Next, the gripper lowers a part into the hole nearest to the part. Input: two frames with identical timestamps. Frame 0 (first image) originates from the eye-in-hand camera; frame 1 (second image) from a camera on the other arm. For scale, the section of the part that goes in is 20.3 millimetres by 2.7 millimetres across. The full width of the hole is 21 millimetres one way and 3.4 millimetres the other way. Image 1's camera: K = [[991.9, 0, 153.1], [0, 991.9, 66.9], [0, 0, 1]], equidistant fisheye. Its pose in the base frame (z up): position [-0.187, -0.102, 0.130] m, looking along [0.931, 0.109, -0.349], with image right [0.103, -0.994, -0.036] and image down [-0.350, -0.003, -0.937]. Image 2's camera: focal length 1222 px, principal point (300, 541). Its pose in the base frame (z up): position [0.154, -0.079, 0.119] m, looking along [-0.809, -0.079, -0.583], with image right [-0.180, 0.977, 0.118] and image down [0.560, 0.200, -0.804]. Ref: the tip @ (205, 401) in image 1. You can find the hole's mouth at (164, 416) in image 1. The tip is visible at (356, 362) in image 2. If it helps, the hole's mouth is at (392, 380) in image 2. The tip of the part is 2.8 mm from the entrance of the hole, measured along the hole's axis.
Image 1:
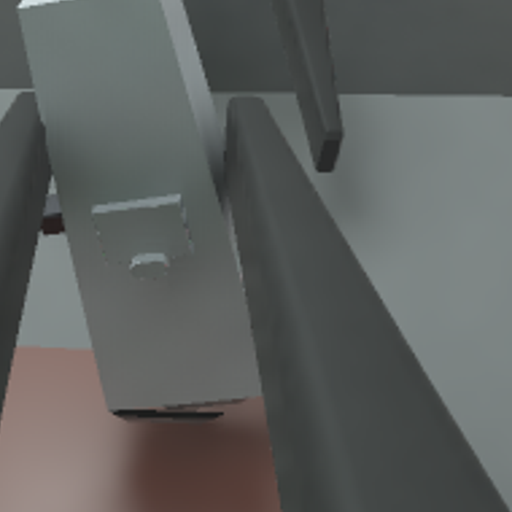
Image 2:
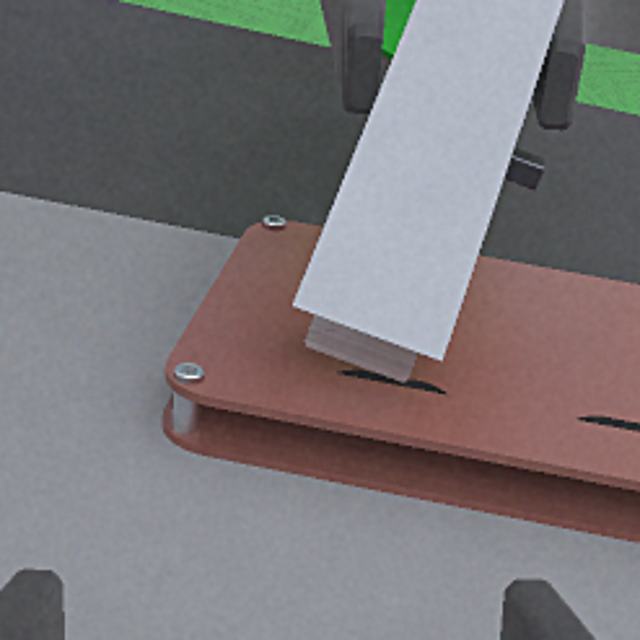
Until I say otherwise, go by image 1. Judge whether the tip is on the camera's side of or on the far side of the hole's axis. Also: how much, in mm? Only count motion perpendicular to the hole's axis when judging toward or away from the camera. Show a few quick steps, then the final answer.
Image 1: tip at (205, 401), hole at (164, 416)
Image 2: tip at (356, 362), hole at (392, 380)
Let g be the gap along the axis, d the offset away from image 1's camera, and s the offset to the right in image 1
s ≈ 7.3 mm
In image 1 it looks 2.3 mm out along the axis: 0.76 g + 0.65 d - 0.02 s = 2.3
In image 2 it looks 2.1 mm out along the axis: 0.89 g - 0.46 d - 0.03 s = 2.1
Solving: g = 2.8 mm, d = 0.4 mm
=> far side, 0.4 mm

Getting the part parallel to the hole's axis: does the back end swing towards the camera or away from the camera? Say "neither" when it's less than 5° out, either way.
neither

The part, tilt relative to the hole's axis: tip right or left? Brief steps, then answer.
Tip at (205, 401)
50 mm back along its center line: (142, 163)
If it were straight, that would be at (202, 148)
The difference has a component of 59.9 px left
At about 6.58 px/mm, that's 59.9 / 6.58 = 9.1 mm
Its back end leans asin(9.1 / 50) = 10° that way, so its tip points right
=> right
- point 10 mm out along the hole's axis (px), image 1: (163, 373)
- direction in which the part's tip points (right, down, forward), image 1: [0.22, 0.89, 0.39]
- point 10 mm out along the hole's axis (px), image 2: (401, 331)
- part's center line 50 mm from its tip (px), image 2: (455, 95)
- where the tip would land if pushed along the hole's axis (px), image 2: (353, 375)
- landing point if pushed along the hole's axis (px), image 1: (205, 413)

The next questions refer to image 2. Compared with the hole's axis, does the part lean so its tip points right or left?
left

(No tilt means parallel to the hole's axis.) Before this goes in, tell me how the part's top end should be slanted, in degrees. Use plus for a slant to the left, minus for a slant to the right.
+10°
